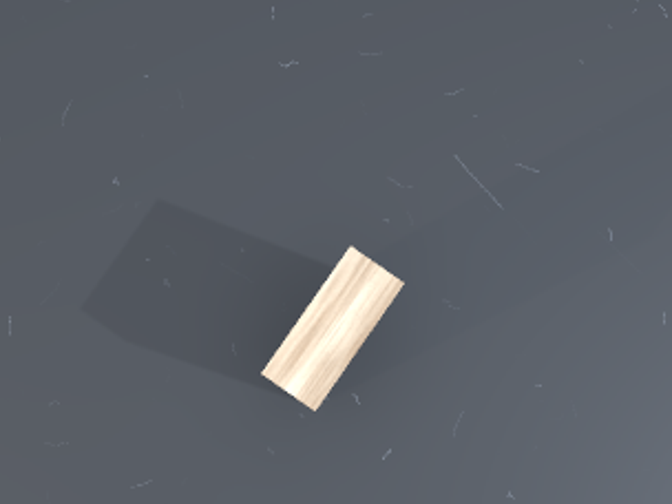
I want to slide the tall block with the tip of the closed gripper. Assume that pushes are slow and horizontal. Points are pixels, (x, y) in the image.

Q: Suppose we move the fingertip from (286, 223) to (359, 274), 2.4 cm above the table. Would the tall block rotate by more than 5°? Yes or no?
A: Yes
